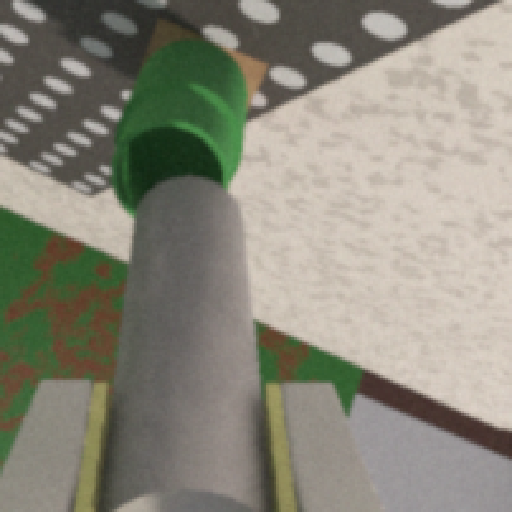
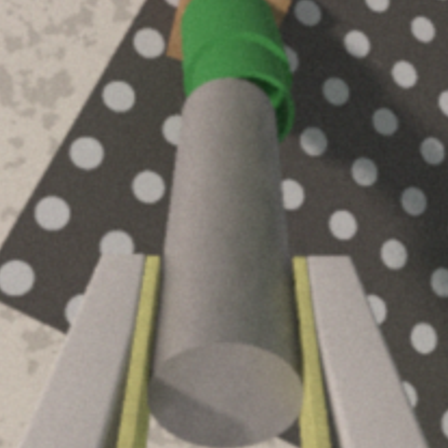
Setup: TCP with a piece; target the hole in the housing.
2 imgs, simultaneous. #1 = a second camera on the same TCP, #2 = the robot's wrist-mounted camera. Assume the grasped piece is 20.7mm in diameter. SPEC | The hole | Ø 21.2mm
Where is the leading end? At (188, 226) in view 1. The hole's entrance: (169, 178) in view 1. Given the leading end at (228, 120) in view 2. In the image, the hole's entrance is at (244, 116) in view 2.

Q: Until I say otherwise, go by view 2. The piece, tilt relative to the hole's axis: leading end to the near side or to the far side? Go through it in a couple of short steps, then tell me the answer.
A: If it were straight, the piece would be seen about 30° from end-on
It's seen about 28° from end-on
Its tail end leans 30 - 28 = 2° to the near side, so its leading end points to the far side
Answer: Far side
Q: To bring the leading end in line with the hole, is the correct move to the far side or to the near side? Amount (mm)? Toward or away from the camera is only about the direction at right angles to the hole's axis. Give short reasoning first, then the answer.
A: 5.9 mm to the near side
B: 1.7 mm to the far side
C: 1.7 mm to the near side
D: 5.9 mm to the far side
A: View 2: leading end at (228, 120), hole at (244, 116)
View 1: leading end at (188, 226), hole at (169, 178)
Let g be the gap along the axis, d the offset away from view 2's camera, and s the offset to the right in view 2
s ≈ -3.9 mm
In view 2 it looks 0.2 mm out along the axis: 0.5 g + 0.86 d + 0.02 s = 0.2
In view 1 it looks 7.8 mm out along the axis: 0.4 g - 0.84 d + 0.37 s = 7.8
Solving: g = 10.7 mm, d = -5.9 mm
Answer: D
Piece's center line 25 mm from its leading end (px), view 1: (188, 298)
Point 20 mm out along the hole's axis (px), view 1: (157, 222)
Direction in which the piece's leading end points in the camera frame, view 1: [-0.01, -0.55, 0.83]
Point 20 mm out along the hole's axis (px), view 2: (253, 162)
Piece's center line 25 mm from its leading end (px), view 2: (227, 181)
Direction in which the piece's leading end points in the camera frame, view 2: [-0.01, -0.55, 0.83]
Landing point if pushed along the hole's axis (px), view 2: (224, 97)
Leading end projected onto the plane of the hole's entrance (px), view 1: (193, 203)
